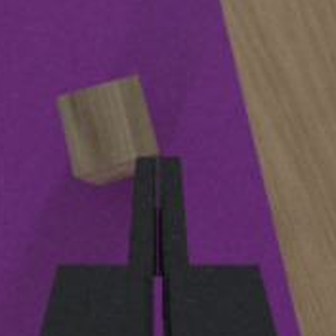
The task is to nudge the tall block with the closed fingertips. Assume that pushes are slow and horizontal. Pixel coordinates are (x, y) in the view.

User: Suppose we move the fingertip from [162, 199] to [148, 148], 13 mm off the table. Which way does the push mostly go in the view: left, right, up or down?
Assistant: up

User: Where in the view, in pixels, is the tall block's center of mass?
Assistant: [115, 137]

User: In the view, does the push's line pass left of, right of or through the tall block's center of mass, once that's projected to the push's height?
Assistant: Right of it

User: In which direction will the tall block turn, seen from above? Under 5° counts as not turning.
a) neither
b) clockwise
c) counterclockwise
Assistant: c
